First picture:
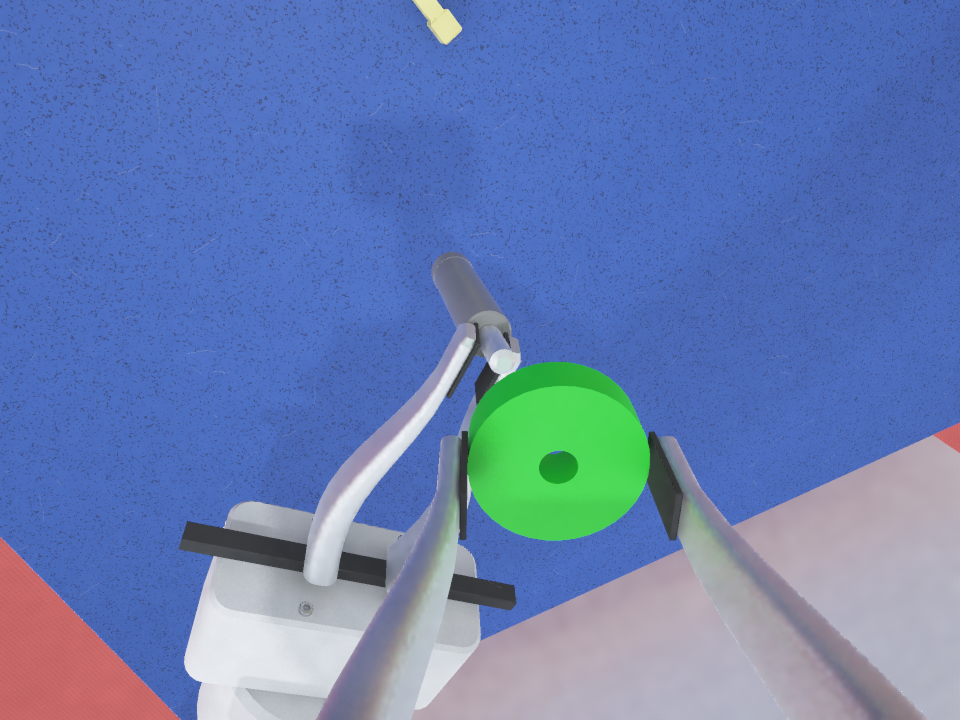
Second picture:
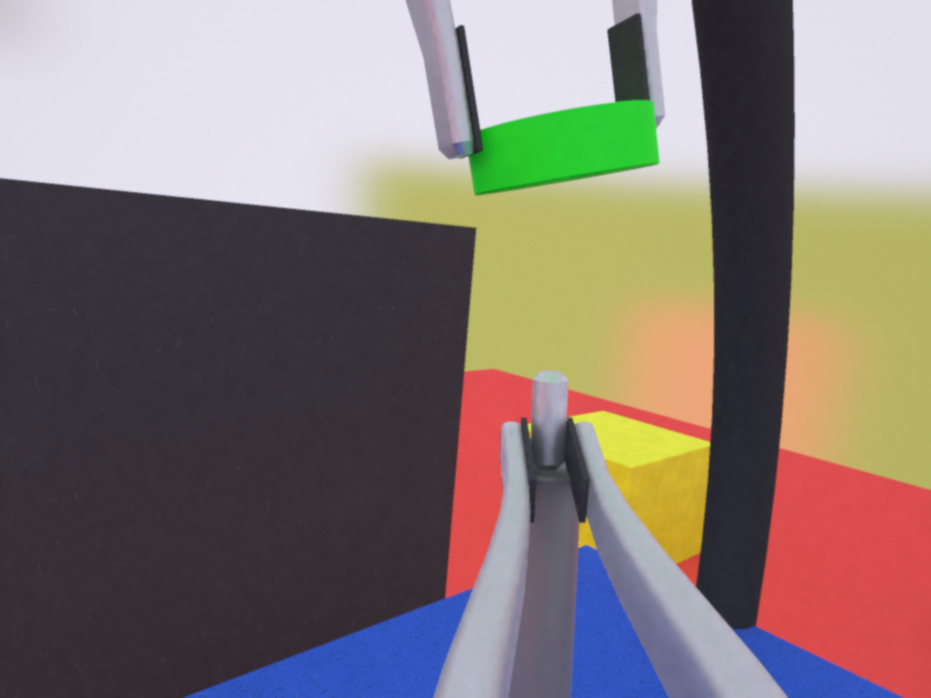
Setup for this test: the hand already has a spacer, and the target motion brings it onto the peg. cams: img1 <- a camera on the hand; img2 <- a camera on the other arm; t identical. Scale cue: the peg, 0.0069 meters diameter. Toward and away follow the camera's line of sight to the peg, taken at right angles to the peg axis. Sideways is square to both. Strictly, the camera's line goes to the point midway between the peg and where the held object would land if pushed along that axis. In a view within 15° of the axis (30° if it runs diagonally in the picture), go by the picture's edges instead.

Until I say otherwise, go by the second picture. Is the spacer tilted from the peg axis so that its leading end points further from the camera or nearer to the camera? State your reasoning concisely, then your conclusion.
Leading end at x=564, y=180
10 mm back along its center line: x=557, y=126
If it were straight, that would be at x=567, y=126
The difference has a component of 1.0 px nearer to the camera
At about 1.06 px/mm, that's 1.0 / 1.06 = 0.9 mm
Its rear end leans asin(0.9 / 10) = 5° that way, so its leading end points further from the camera
Answer: further
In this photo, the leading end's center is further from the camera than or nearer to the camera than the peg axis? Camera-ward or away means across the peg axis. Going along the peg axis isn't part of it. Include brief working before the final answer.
The second picture: leading end at x=564, y=180, peg at x=550, y=372
The first picture: leading end at x=552, y=438, peg at x=504, y=364
Let g be the gap along the axis, d the offset away from the second picture's camera, and s the offset to the right in the second picture
s ≈ 1.1 mm
In the second picture it looks 36.6 mm out along the axis: 0.99 g + 0.16 d = 36.6
In the first picture it looks 1.2 mm across the axis (right is positive): 0.84 d + 0.54 s = 1.2
Solving: g = 36.9 mm, d = 0.7 mm
Answer: further
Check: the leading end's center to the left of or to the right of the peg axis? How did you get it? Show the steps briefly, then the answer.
Leading end at x=564, y=180, peg at x=550, y=372
Gap along the axis ≈ 36.9 mm
Pushed straight on, it lands at x=556, y=371
Its miss has a component of 5.9 px to the right
Scale that way ≈ 5.12 px/mm
Offset = 5.9 / 5.12 = 1.2 mm
Answer: right
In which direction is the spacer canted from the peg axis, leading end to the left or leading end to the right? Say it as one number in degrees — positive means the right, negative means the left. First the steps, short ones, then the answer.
Leading end at x=564, y=180
10 mm back along its center line: x=557, y=126
If it were straight, that would be at x=567, y=126
The difference has a component of 9.4 px to the left
At about 5.37 px/mm, that's 9.4 / 5.37 = 1.8 mm
Its rear end leans asin(1.8 / 10) = 10° that way, so its leading end points to the right
Answer: 10
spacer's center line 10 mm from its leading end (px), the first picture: x=558, y=465
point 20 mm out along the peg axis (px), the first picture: x=525, y=400
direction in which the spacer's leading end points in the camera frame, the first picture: [0.00, -0.42, 0.91]
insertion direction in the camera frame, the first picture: [-0.21, -0.41, 0.89]
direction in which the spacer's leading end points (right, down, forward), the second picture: [0.16, 0.97, 0.20]
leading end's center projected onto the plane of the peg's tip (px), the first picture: x=509, y=363
